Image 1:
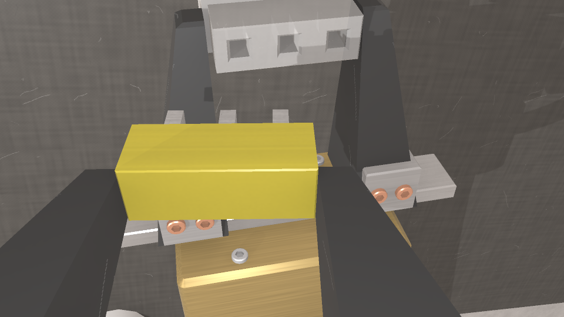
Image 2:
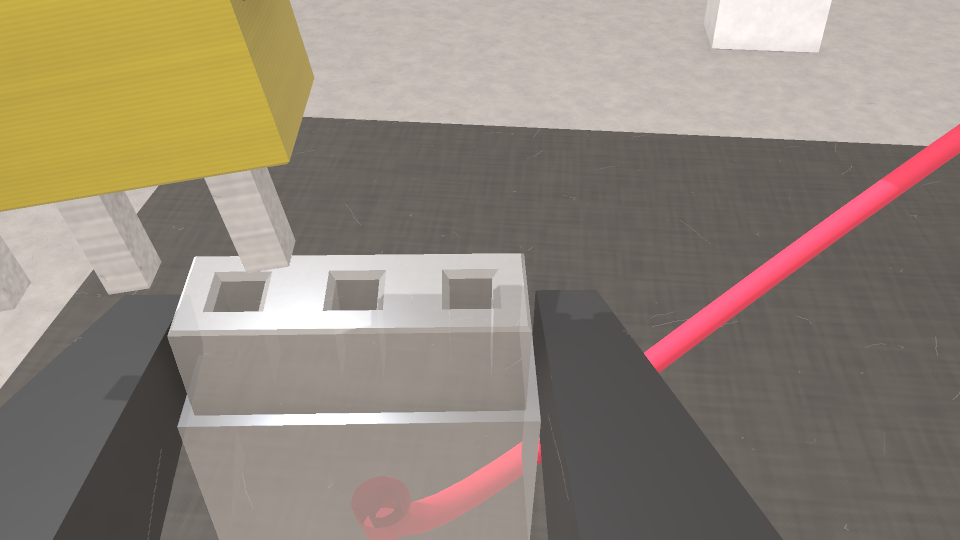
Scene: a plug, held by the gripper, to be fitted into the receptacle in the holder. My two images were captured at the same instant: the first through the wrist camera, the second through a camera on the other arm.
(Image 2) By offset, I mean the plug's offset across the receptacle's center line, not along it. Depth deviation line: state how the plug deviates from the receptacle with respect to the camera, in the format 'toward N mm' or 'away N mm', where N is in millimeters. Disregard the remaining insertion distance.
toward 4.6 mm
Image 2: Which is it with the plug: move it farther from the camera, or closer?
Move it farther from the camera, 4.6 mm.
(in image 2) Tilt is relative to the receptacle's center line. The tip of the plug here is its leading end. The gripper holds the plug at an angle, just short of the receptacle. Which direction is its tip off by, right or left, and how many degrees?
Right, 9 degrees
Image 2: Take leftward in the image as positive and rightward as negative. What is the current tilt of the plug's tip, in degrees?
-9°
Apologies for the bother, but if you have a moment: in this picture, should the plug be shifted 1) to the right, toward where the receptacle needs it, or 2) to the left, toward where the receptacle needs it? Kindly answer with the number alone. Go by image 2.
1
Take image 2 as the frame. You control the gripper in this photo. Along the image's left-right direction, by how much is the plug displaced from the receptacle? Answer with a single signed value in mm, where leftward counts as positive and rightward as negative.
+19.1 mm
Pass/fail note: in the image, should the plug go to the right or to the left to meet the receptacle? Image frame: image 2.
To the right
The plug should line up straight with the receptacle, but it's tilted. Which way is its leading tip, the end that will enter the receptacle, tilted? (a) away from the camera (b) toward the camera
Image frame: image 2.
b
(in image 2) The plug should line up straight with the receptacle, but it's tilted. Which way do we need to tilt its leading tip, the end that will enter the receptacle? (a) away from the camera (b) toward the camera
a
